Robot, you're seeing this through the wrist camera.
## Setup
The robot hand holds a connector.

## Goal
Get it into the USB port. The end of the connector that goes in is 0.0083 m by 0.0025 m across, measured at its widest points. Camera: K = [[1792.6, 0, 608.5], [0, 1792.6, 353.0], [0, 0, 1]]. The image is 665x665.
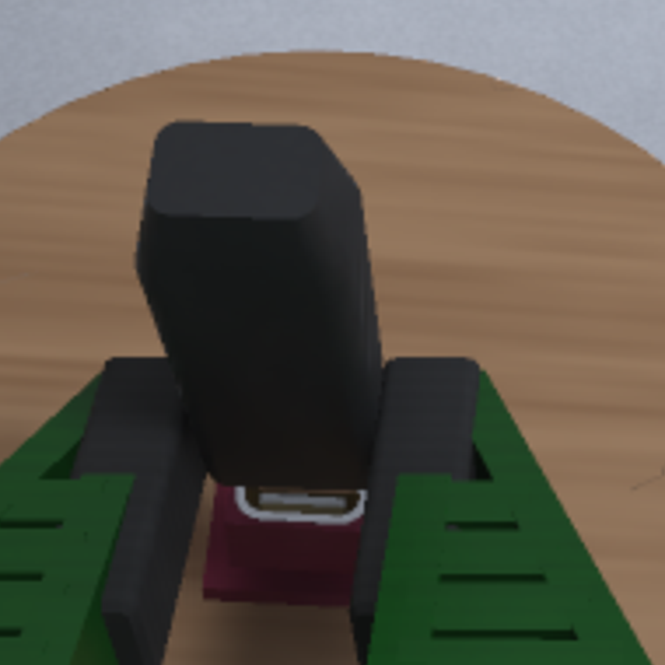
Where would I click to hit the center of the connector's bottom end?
(309, 479)

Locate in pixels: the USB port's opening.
(302, 495)

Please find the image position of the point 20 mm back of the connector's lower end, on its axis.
(278, 351)

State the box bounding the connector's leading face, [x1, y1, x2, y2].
[253, 462, 364, 495]

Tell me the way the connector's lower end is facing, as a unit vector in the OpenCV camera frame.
[-0.05, 0.48, 0.88]

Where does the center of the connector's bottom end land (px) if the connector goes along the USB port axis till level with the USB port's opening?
(310, 526)

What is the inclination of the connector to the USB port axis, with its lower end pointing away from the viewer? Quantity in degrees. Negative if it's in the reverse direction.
3

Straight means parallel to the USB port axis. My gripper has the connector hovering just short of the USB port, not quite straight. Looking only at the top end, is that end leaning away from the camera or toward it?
Toward the camera.

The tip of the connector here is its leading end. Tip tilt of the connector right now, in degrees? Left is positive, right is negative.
-5°

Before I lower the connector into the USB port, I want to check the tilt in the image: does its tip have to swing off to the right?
No

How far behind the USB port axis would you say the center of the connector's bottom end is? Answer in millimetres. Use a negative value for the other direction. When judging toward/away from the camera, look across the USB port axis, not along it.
-2.8

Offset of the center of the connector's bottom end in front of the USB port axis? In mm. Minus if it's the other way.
2.8

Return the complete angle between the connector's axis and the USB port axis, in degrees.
6
